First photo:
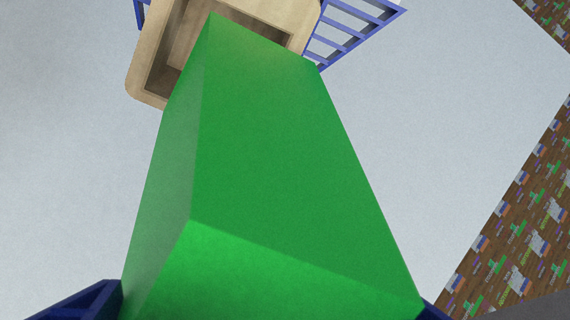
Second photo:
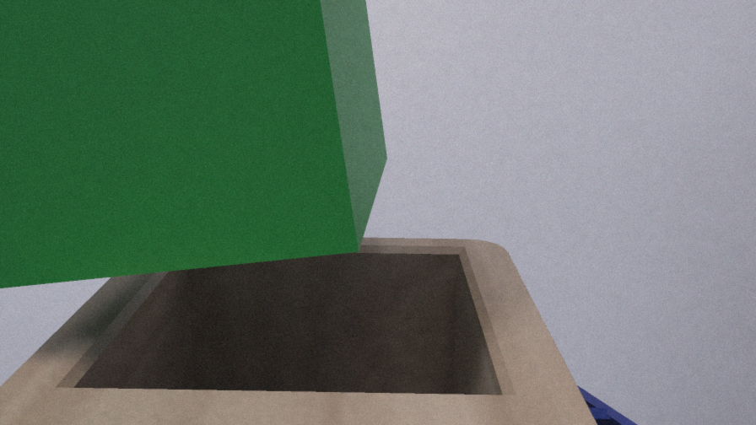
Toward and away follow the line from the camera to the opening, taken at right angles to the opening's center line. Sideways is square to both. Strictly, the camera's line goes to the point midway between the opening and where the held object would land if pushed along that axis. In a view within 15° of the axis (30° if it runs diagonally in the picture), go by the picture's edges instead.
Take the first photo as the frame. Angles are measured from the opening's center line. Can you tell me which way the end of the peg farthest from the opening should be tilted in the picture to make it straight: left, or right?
Left
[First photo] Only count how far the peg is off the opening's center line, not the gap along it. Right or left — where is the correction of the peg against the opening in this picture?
Left
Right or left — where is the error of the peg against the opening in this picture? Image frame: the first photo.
Right
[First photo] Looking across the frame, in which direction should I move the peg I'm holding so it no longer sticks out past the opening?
To the left.
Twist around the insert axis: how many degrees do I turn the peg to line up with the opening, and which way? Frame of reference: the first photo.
4°, counterclockwise
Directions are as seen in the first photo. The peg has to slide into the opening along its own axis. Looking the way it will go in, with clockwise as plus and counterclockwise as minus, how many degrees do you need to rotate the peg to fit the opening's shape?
-4°
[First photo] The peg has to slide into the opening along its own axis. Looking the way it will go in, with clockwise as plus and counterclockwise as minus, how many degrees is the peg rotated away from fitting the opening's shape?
+4°
